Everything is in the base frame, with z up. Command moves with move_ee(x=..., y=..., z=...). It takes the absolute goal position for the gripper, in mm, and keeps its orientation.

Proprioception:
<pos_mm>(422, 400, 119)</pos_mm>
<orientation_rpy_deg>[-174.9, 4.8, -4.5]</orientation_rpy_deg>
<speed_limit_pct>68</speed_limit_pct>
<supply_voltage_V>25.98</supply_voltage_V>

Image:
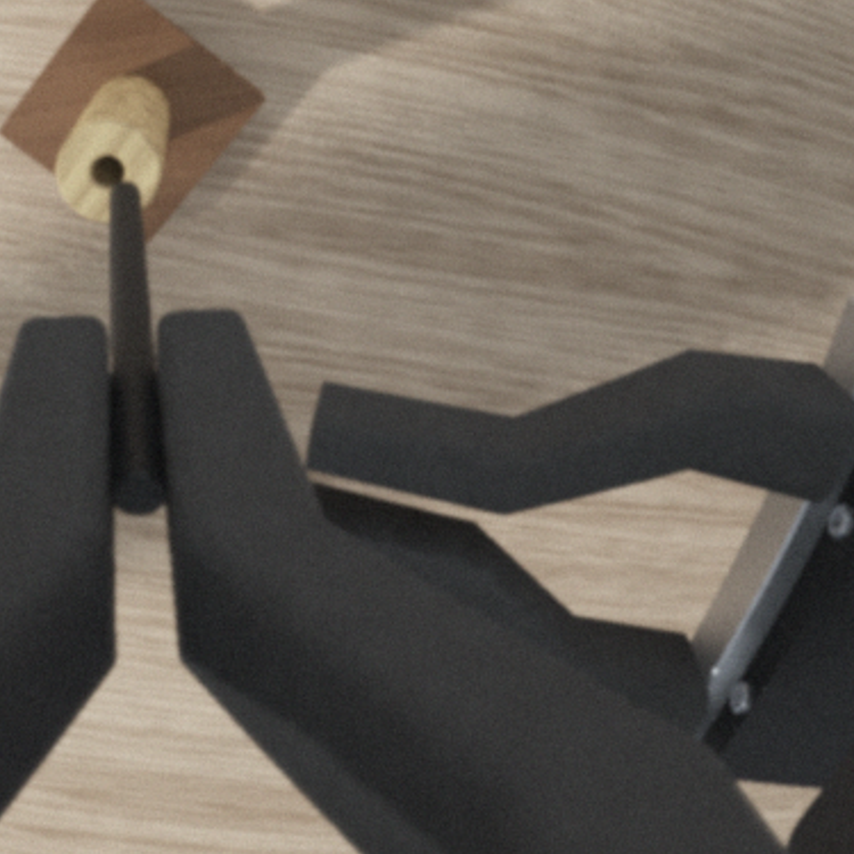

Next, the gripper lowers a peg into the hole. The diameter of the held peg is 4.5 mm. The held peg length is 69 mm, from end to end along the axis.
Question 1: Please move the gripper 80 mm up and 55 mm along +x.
move_ee(x=477, y=400, z=199)
